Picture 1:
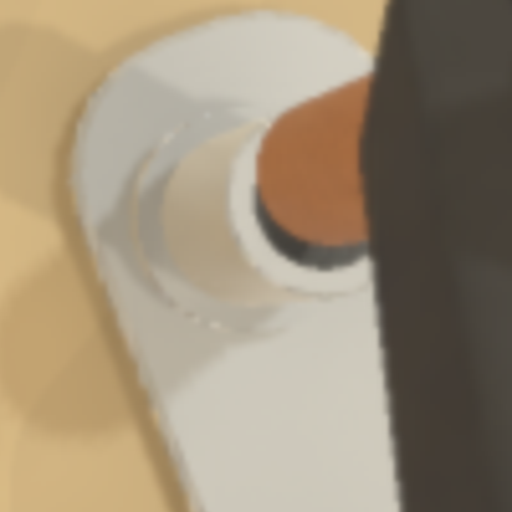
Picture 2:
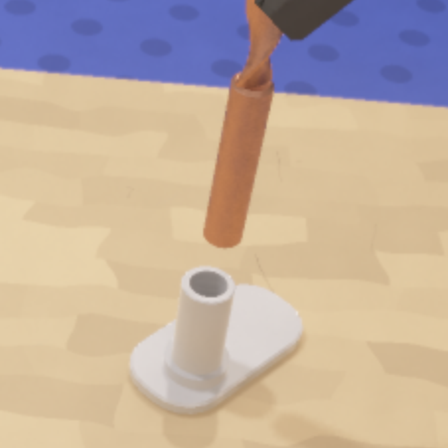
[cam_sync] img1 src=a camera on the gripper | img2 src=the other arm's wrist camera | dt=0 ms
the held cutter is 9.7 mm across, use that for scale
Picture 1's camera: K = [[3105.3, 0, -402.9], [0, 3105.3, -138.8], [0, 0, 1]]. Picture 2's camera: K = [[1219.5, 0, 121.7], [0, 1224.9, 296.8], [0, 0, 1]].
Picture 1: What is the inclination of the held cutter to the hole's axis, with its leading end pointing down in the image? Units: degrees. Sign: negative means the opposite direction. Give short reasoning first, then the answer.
Leading end at (326, 172)
10 mm back along its center line: (356, 163)
If it were straight, that would be at (362, 162)
The difference has a component of 1.1 px down in the image
At about 15.9 px/mm, that's 1.1 / 15.9 = 0.1 mm
Its tail end leans asin(0.1 / 10) = 1° that way, so its leading end points up in the image
=> -1
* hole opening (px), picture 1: (322, 200)
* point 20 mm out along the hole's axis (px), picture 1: (390, 184)
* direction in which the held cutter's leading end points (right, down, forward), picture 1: [0.04, 0.15, 0.99]
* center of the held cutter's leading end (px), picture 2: (222, 237)
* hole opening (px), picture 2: (208, 283)
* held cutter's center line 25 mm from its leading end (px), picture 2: (238, 157)
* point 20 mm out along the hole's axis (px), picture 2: (218, 224)
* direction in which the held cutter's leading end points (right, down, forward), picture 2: [-0.09, 0.70, 0.71]
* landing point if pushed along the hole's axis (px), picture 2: (212, 294)
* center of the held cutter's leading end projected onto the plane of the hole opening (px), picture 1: (267, 189)
